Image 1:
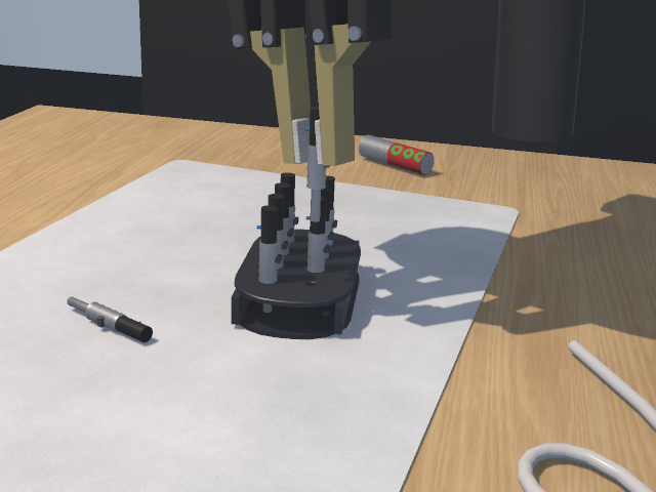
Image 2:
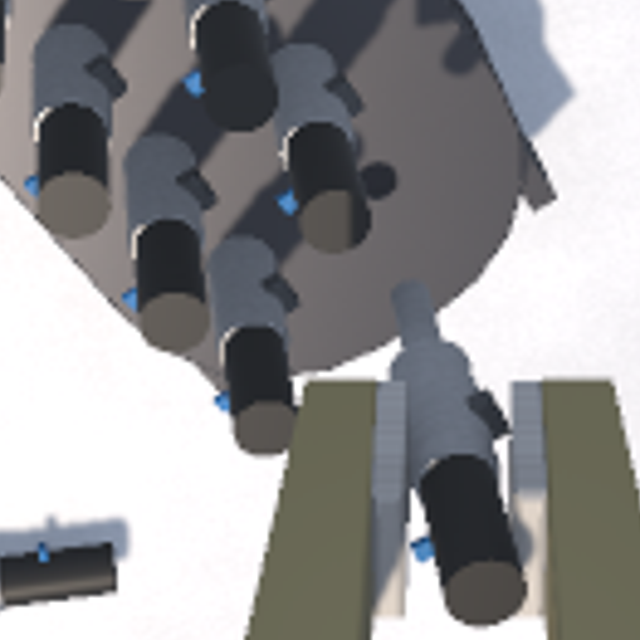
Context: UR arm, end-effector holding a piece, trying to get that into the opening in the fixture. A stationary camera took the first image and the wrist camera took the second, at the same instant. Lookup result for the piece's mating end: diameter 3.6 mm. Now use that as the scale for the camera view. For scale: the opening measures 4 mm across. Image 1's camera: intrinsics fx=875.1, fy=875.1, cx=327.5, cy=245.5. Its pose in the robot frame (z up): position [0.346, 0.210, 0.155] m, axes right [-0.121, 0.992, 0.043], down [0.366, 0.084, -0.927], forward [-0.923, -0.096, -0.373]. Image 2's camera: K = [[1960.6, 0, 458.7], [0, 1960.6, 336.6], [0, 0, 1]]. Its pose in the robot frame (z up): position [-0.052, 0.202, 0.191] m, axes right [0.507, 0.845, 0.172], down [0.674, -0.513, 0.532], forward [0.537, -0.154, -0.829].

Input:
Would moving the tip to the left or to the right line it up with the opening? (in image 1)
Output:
Left
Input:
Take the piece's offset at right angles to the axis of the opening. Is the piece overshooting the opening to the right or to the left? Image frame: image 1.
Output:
right
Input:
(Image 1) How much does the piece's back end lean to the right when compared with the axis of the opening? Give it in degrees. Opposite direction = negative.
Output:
-1
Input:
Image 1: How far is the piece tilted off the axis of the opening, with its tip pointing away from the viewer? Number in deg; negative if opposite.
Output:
-1
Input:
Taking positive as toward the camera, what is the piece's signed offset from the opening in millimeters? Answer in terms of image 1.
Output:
-1.6 mm
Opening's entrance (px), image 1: (310, 283)
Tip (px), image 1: (315, 220)
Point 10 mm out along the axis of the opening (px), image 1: (311, 259)
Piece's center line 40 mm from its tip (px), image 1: (318, 115)
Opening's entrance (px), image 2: (377, 181)
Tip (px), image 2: (410, 295)
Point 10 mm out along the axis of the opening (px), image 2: (391, 228)
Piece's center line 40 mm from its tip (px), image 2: (479, 570)
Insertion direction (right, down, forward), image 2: [-0.17, -0.53, 0.83]
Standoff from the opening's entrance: 25.5 mm
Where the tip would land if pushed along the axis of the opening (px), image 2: (372, 166)
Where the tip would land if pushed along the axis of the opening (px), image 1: (312, 282)
